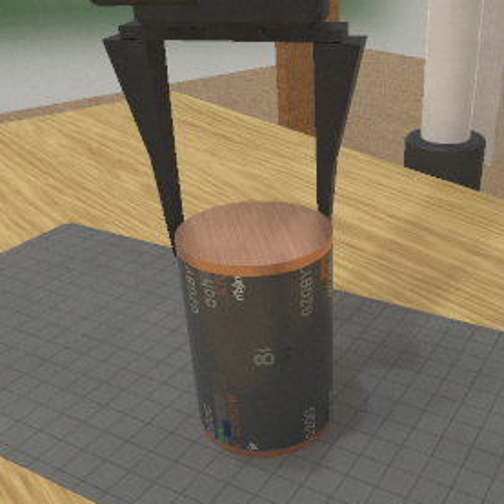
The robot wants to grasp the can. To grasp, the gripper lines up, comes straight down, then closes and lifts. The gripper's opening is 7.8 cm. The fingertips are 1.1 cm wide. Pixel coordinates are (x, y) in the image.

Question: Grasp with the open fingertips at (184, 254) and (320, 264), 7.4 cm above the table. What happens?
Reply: It slips out as the fingers close.
